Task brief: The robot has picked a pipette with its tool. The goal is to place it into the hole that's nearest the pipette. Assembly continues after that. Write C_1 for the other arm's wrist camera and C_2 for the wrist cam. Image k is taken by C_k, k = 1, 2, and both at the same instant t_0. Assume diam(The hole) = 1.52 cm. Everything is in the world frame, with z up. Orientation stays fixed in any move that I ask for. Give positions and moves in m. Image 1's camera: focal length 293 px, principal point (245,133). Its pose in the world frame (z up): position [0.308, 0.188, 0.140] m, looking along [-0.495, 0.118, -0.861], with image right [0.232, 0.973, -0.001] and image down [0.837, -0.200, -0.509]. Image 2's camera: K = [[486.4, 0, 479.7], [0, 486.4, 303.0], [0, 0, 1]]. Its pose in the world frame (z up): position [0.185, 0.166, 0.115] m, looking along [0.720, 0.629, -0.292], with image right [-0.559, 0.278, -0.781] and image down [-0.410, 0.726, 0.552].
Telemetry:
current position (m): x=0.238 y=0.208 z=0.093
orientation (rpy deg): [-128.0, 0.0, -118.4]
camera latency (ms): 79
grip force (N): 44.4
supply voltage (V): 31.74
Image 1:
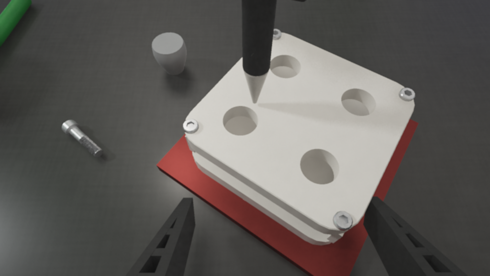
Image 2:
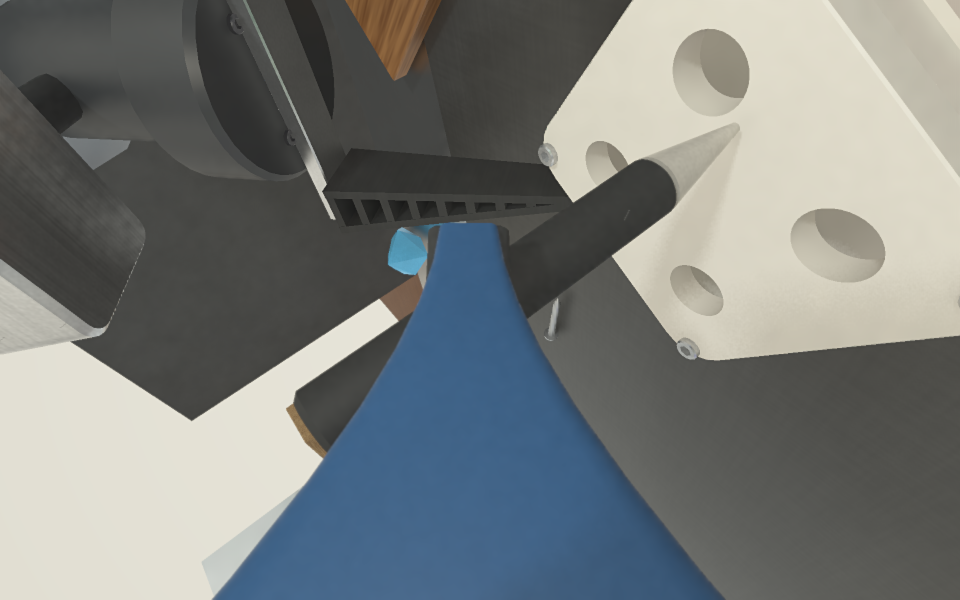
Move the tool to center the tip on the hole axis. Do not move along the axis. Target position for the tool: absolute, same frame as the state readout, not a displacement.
x=0.245 y=0.200 z=0.093
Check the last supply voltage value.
31.74 V
